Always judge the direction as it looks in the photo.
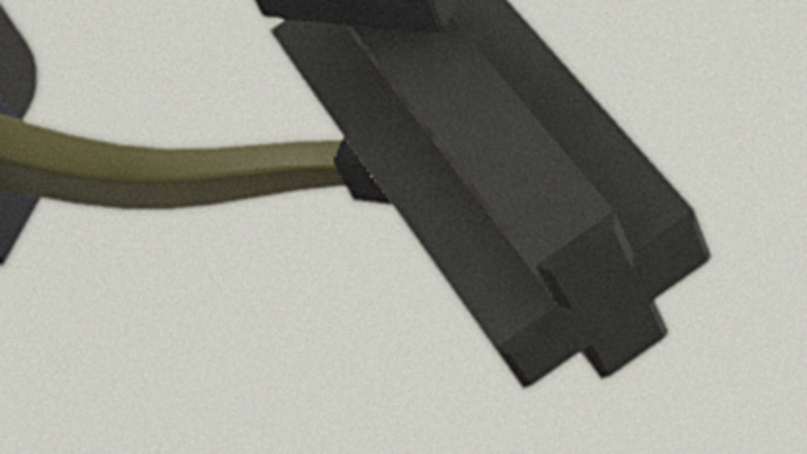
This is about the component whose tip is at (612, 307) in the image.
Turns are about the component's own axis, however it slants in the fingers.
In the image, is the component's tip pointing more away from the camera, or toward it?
Toward
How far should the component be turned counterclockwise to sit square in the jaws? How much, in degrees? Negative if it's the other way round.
-6
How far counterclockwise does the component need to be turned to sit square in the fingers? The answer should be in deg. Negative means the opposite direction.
-6
